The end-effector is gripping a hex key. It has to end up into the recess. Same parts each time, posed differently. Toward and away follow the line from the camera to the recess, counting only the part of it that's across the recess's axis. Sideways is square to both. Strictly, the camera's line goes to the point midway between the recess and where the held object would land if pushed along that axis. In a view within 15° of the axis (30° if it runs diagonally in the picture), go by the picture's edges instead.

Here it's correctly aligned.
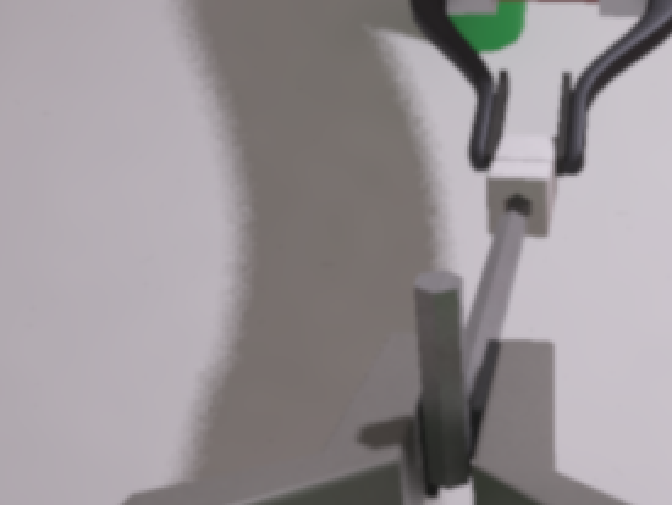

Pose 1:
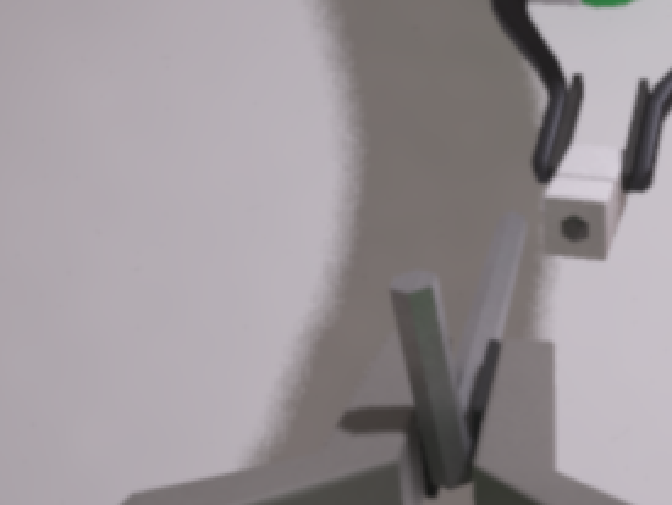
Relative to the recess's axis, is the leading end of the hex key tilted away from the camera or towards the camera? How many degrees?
7° away
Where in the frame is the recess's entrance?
(574,228)
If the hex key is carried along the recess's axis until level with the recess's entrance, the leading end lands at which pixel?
(513,222)
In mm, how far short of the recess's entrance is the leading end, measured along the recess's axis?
1 mm

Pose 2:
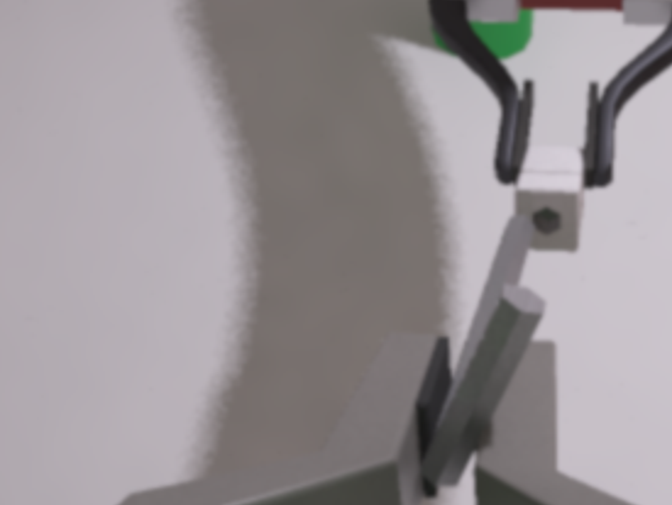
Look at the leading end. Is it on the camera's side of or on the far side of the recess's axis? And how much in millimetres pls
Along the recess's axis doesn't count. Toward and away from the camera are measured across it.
1 mm to the far side
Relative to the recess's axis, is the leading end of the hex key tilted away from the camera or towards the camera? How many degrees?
0°
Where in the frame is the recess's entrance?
(546,221)
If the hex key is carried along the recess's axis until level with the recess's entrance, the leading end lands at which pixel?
(521,221)
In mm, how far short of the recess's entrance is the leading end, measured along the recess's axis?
2 mm

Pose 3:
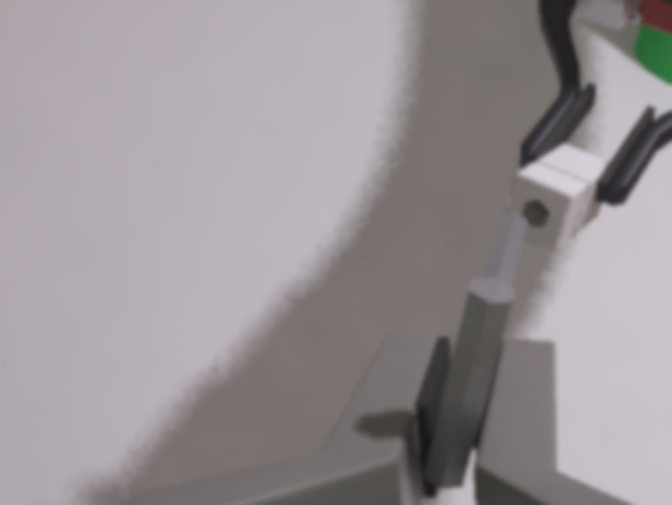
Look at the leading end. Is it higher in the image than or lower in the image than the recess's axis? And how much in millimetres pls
1 mm lower
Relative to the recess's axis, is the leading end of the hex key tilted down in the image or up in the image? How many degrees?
6° up
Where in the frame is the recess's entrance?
(535,213)
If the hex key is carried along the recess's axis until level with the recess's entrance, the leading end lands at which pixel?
(523,215)
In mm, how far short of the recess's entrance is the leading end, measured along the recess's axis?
5 mm

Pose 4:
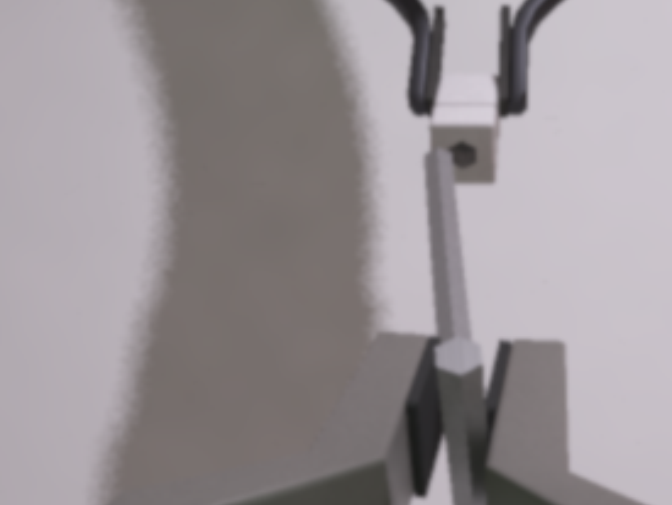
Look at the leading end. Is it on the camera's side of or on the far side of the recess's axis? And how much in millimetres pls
2 mm to the camera's side
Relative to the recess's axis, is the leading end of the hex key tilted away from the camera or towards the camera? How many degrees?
7° towards
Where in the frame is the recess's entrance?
(462,155)
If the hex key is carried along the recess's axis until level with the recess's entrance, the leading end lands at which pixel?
(441,142)
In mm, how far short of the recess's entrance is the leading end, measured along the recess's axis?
6 mm

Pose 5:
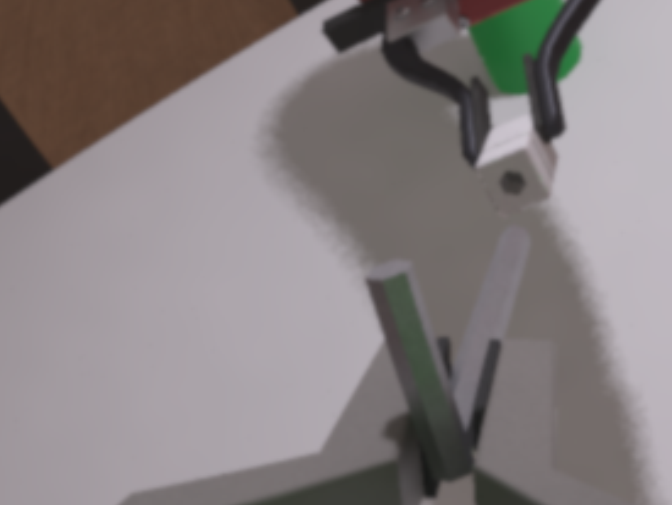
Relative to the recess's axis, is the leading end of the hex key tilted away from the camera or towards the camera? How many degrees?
3° away
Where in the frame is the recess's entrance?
(512,183)
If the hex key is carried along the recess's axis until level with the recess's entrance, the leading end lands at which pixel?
(529,186)
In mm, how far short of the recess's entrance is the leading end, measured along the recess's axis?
24 mm
